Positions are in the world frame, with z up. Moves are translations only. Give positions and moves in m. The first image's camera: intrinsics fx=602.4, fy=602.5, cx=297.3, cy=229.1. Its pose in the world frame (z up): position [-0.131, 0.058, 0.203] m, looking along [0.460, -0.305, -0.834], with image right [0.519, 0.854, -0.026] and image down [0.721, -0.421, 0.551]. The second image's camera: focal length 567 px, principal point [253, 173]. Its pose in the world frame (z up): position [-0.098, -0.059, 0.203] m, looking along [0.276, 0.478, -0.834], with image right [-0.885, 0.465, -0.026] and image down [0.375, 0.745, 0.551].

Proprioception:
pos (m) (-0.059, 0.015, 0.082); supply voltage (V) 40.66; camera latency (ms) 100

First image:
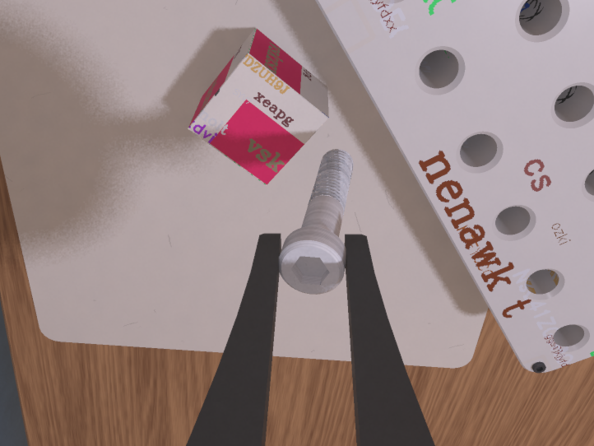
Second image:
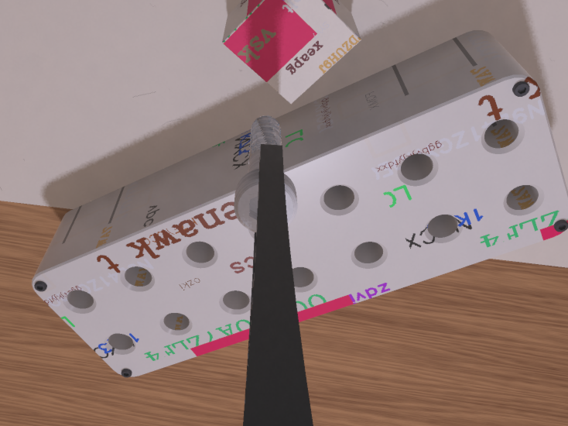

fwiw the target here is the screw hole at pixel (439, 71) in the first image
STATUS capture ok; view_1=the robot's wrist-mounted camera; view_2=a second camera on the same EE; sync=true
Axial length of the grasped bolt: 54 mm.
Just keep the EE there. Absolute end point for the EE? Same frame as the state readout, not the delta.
(-0.059, 0.015, 0.082)
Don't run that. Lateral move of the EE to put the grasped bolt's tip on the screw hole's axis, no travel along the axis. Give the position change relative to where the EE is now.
(-0.010, 0.038, 0.000)
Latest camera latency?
100 ms
